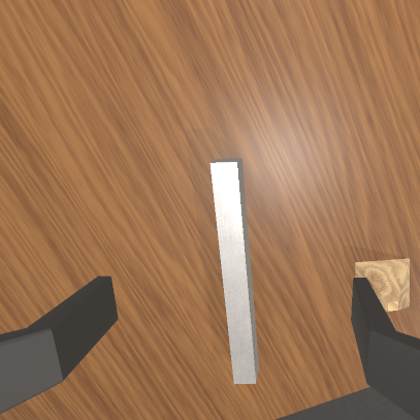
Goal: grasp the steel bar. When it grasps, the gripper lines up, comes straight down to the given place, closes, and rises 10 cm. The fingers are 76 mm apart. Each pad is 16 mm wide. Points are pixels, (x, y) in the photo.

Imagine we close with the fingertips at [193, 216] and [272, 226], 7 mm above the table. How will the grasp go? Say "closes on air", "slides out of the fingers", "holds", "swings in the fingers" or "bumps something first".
swings in the fingers
